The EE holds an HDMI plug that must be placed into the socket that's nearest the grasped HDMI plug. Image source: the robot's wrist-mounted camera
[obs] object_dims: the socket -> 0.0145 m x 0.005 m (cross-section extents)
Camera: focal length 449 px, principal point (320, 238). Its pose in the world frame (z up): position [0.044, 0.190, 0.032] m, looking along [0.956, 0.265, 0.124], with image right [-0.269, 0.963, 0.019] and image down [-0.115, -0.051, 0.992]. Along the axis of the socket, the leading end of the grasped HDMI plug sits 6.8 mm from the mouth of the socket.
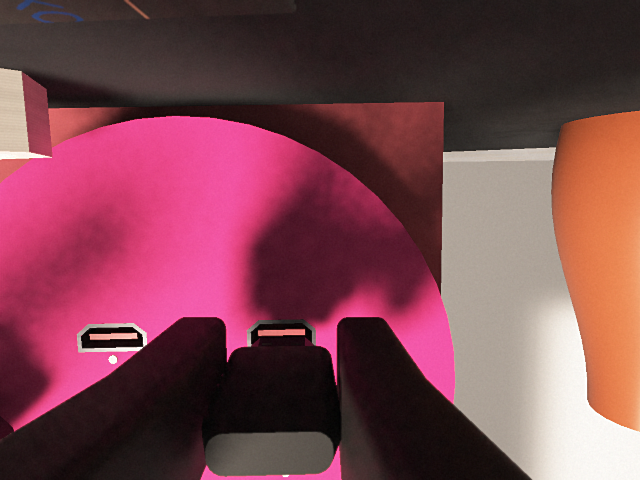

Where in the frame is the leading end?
(282, 346)

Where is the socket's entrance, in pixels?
(281, 333)

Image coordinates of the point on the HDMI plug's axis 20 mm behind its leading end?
(277, 387)

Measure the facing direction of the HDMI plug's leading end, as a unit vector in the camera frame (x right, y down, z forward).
[-0.04, -0.13, 0.99]

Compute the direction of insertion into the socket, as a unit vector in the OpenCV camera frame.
[-0.02, -0.12, 0.99]

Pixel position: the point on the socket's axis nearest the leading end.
(279, 343)

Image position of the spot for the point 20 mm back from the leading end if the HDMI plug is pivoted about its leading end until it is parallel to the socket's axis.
(275, 387)

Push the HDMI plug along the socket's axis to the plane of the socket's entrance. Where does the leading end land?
(284, 336)

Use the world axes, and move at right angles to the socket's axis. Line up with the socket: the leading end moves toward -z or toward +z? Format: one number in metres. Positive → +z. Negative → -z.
-0.001

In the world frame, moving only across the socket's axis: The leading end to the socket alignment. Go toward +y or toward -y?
-y

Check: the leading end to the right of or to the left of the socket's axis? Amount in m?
0.001 m right

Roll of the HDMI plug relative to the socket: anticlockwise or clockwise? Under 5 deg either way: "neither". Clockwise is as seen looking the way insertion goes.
neither

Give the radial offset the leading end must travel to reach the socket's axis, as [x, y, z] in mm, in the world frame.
[0.2, -0.7, -0.7]

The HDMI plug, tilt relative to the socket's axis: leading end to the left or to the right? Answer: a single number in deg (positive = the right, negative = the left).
-1

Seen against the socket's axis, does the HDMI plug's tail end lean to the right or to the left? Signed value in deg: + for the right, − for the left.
+1

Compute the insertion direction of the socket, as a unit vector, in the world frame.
[0.97, 0.25, 0.00]

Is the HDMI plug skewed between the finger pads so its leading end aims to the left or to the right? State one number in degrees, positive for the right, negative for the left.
-2

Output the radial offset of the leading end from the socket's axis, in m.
0.001
